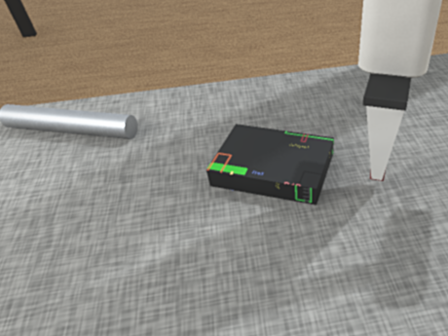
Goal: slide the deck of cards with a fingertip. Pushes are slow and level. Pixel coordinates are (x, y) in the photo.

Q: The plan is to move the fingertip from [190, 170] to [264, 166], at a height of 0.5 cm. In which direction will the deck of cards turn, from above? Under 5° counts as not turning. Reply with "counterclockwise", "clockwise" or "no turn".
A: no turn
